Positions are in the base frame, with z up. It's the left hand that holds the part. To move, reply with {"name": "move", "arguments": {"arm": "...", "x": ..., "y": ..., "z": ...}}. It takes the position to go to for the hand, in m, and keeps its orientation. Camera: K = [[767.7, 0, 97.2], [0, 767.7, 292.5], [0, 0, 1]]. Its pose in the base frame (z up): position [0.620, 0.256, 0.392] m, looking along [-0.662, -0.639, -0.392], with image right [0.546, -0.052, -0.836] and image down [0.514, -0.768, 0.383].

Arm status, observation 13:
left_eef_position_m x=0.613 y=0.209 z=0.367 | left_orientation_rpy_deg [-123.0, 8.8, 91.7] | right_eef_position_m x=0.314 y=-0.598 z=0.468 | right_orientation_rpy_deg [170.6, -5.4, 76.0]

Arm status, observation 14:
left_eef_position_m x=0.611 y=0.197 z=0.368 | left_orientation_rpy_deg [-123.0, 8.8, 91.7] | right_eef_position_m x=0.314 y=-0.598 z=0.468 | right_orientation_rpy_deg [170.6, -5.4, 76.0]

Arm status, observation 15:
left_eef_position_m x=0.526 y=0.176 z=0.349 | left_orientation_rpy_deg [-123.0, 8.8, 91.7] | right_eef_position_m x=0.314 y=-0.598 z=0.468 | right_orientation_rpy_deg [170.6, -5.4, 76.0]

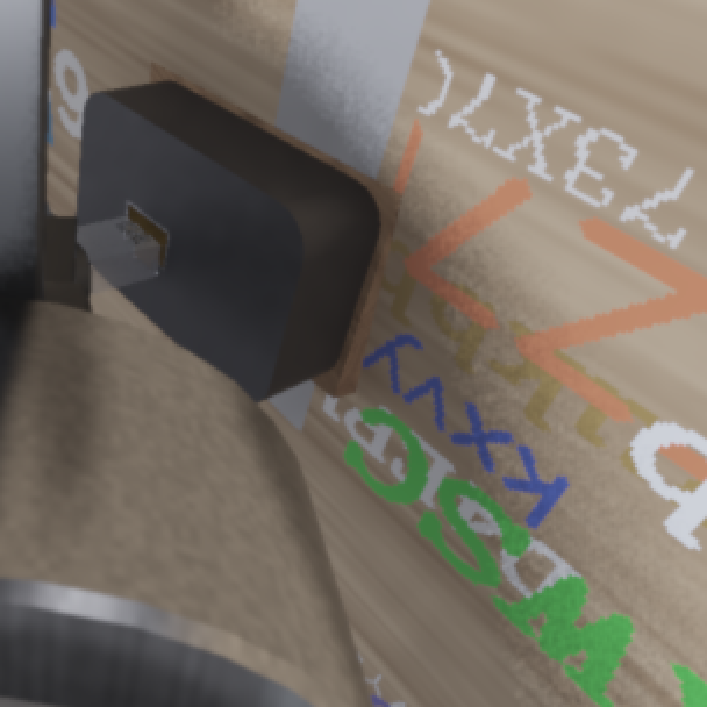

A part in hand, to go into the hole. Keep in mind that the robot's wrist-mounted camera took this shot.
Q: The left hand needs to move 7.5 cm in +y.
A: {"name": "move", "arguments": {"arm": "left", "x": 0.526, "y": 0.251, "z": 0.349}}
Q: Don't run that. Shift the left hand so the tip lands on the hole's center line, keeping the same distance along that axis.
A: {"name": "move", "arguments": {"arm": "left", "x": 0.526, "y": 0.178, "z": 0.349}}
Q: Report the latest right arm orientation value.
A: [170.6, -5.4, 76.0]
